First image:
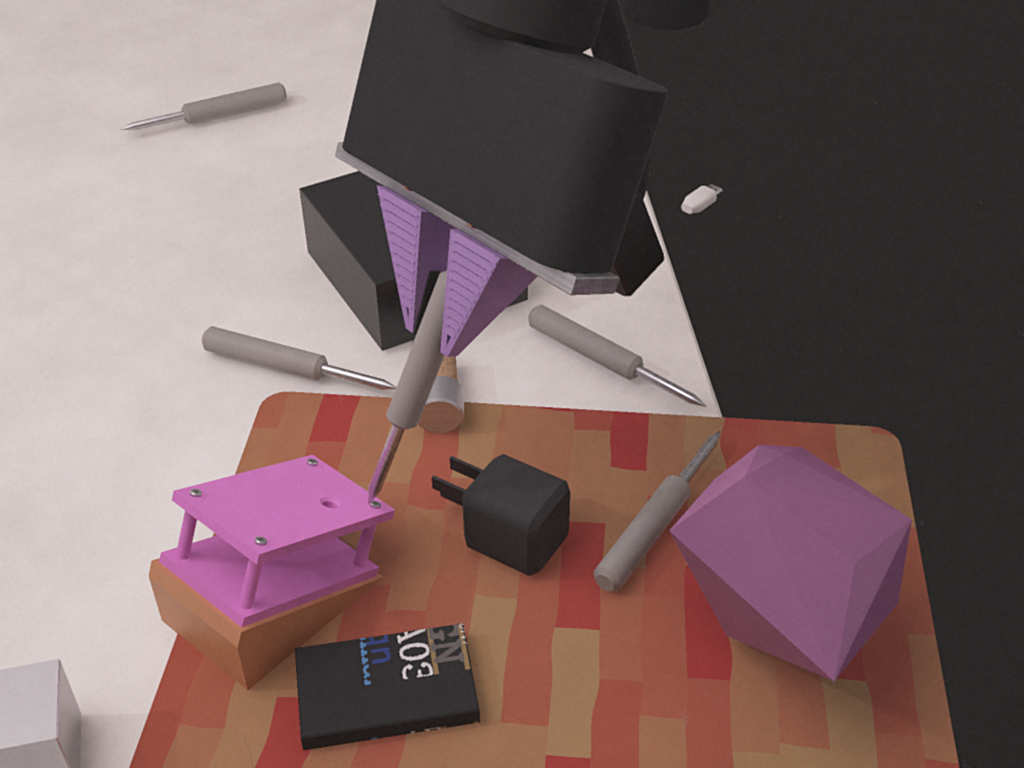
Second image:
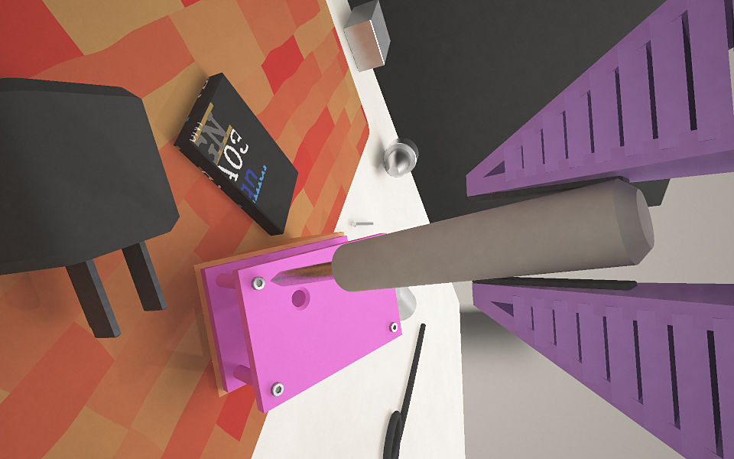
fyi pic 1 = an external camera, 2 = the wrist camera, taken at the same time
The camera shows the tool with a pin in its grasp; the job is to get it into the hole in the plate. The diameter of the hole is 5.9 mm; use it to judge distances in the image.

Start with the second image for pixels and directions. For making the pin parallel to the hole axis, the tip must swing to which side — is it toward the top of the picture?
Yes

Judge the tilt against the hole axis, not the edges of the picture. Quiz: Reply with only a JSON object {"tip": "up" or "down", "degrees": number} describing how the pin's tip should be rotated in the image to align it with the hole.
{"tip": "up", "degrees": 7}

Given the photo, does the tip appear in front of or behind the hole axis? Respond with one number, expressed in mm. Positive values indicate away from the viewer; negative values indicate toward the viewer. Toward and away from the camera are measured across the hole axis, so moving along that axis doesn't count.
-13.5

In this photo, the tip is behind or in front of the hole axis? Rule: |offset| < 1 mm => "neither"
In front

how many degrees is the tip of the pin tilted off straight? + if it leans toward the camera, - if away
-2°

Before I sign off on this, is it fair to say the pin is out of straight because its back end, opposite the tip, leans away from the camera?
No

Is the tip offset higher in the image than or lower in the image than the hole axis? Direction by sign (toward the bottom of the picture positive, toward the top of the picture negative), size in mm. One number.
-4.9

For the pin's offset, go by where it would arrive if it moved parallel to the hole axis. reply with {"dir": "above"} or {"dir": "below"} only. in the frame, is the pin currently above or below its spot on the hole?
{"dir": "above"}
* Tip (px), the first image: [368, 504]
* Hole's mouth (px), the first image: [330, 502]
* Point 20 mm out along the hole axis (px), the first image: [342, 455]
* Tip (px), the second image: [271, 280]
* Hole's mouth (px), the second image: [300, 298]
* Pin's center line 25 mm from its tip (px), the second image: [317, 273]
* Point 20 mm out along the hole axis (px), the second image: [337, 303]
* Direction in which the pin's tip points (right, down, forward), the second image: [-0.68, 0.18, 0.71]
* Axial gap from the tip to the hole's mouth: 1.9 mm
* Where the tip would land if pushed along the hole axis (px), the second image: [268, 280]
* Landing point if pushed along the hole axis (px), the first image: [367, 508]

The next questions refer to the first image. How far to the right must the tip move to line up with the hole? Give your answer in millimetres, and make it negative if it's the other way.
-14.0

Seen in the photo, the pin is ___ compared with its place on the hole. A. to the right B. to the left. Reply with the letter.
A
